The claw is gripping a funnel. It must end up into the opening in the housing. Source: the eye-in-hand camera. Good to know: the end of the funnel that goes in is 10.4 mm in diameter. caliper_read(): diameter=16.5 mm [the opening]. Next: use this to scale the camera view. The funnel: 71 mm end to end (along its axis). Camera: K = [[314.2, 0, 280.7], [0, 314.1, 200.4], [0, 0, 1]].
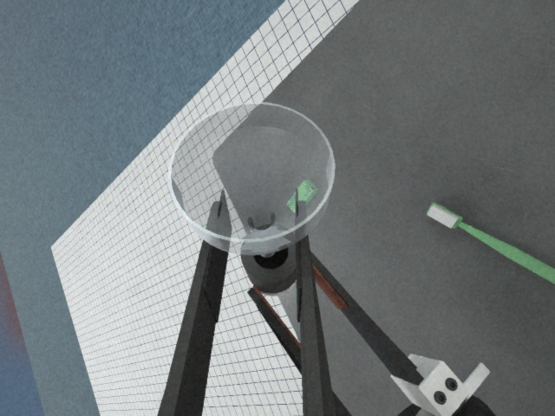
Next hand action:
It's lined up and straight, so guide it straight in.
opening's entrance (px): [270, 251]
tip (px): [266, 248]
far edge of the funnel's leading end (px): [265, 240]
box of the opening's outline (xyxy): [253, 235, 288, 269]
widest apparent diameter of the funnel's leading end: 18 px
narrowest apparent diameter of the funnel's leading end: 17 px
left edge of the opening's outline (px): [253, 254]
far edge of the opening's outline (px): [268, 235]
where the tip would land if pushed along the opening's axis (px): [266, 249]
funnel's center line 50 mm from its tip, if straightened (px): [258, 199]
